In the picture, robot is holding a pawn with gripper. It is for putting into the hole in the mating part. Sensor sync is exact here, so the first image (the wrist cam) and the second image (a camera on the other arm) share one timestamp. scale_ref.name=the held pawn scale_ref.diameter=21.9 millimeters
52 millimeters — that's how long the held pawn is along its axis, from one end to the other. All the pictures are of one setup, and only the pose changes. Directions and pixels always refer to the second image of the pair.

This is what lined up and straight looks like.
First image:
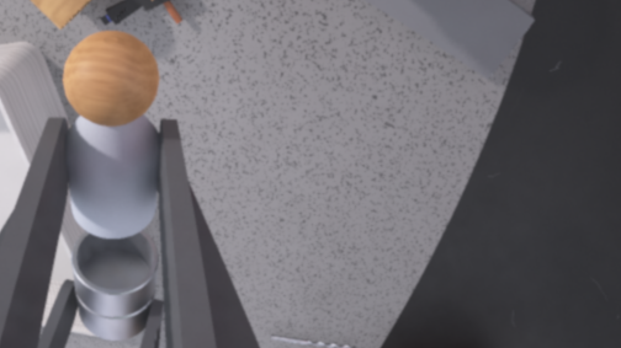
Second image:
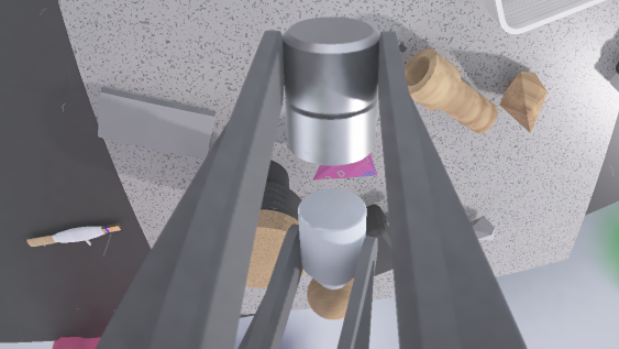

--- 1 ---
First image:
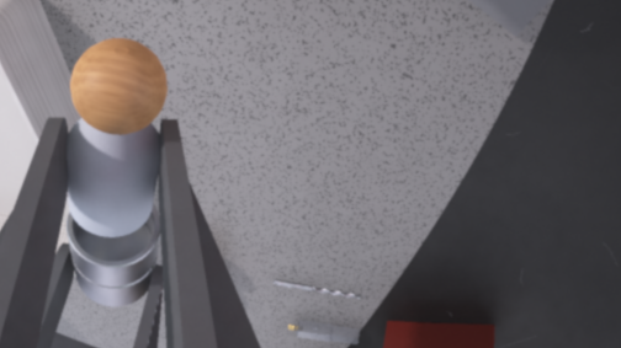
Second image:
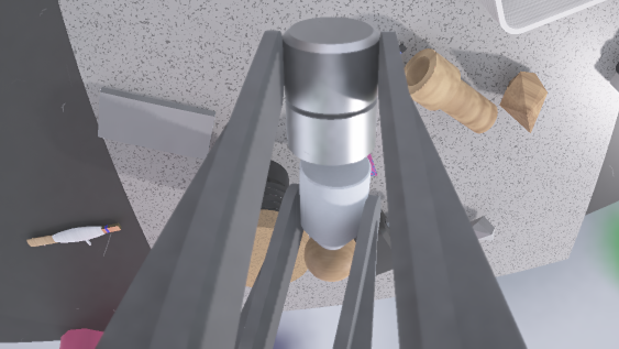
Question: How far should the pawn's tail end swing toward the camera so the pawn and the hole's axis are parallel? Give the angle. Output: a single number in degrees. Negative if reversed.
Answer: 5
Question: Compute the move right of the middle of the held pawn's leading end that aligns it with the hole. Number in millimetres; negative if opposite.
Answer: -1.1
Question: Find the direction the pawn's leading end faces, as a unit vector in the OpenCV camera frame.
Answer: [0.06, -0.90, -0.44]
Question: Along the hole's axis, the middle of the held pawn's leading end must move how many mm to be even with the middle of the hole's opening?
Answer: 9.2 mm

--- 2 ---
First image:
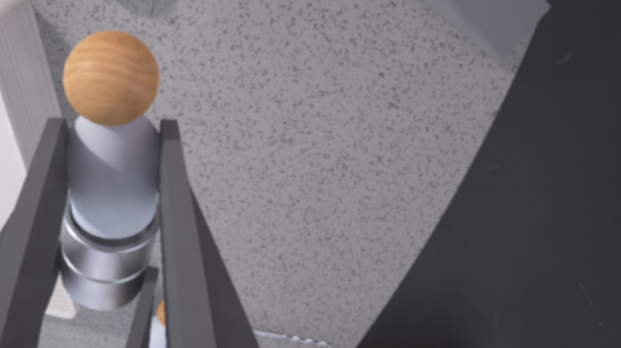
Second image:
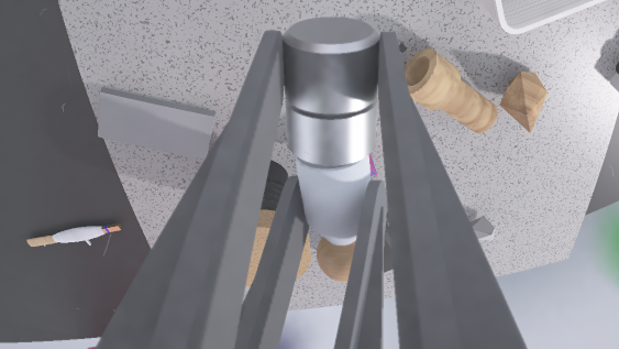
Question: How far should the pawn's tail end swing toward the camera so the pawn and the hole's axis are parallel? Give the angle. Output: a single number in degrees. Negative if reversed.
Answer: -2
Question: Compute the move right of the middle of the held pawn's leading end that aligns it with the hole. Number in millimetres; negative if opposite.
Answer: 0.2
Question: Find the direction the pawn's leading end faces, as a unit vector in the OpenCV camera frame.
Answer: [-0.09, -0.94, -0.34]
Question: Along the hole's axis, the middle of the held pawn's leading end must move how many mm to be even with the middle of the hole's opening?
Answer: 2.7 mm

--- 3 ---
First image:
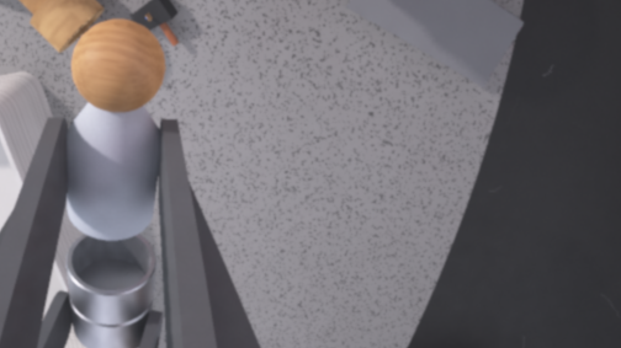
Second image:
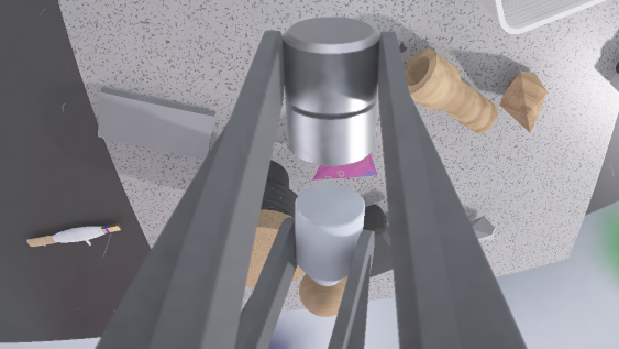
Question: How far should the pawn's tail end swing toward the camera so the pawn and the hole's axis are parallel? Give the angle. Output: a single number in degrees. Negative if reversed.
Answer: 1
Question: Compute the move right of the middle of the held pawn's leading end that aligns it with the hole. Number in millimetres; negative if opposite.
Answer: 0.6
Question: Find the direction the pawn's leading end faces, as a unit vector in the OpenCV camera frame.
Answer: [0.06, -0.93, -0.37]
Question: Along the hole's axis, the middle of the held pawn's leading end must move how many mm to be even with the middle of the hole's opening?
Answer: 21.7 mm

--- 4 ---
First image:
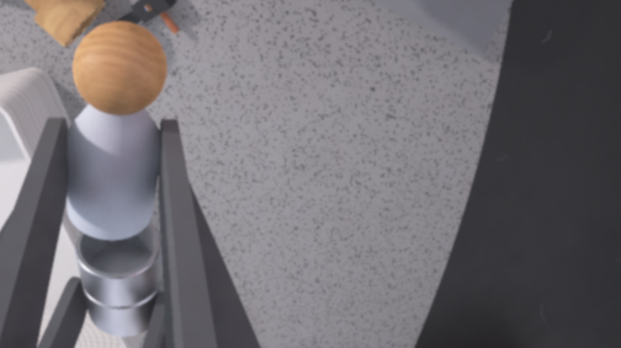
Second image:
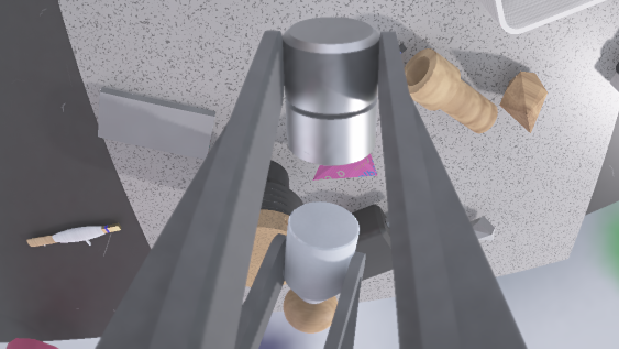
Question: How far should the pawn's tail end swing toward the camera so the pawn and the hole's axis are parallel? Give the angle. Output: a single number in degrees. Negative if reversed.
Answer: 2
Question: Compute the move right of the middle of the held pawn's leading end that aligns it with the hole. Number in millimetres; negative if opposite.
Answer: 2.6
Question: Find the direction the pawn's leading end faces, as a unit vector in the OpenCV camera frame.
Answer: [0.15, -0.91, -0.39]
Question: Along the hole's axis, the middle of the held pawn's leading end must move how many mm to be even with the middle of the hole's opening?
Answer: 24.5 mm
